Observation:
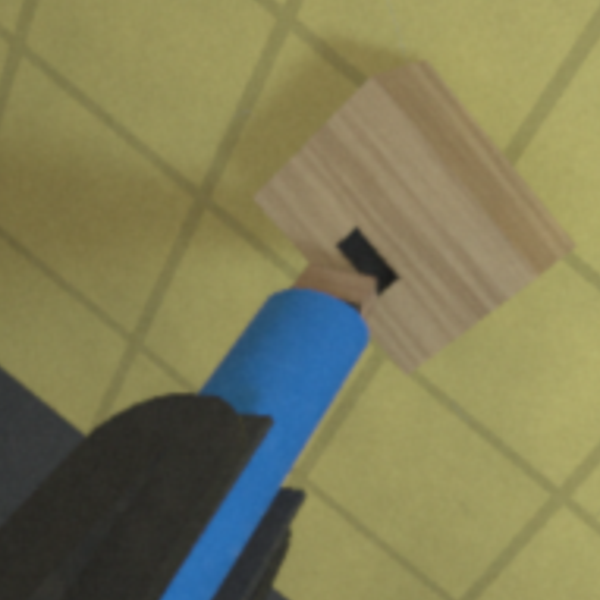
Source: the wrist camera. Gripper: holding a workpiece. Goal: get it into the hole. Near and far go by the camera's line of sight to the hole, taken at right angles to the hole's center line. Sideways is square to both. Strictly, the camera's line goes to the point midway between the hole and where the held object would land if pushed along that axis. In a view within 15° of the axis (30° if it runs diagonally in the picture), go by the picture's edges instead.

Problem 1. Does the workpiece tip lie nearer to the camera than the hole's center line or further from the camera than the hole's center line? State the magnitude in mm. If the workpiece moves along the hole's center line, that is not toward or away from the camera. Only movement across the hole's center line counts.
further, 3 mm

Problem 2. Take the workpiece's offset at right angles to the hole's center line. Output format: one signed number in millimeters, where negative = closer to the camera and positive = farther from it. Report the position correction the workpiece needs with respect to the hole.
-3

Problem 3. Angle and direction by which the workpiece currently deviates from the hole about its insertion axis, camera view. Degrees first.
33° counterclockwise

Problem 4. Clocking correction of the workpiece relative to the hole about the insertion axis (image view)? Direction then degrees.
CW 33 deg

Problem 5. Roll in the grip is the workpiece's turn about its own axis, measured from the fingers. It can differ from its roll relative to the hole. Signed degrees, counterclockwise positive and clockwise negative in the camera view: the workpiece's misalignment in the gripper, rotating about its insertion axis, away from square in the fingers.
-12°

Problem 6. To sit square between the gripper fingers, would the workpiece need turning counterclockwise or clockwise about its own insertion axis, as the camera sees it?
Counterclockwise

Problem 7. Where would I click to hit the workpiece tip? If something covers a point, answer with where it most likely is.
(343, 283)

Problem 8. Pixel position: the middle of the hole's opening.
(367, 261)

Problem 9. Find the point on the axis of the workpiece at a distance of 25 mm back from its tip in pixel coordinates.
(260, 408)

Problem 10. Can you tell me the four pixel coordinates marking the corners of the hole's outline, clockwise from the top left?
(334, 245), (356, 225), (401, 278), (378, 296)

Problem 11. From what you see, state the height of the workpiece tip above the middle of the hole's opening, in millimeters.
4 mm

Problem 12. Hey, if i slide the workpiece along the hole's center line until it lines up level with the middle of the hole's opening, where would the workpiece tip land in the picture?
(360, 274)

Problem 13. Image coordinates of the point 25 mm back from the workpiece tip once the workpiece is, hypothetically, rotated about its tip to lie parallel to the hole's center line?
(207, 362)

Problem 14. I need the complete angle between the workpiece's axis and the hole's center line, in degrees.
20°
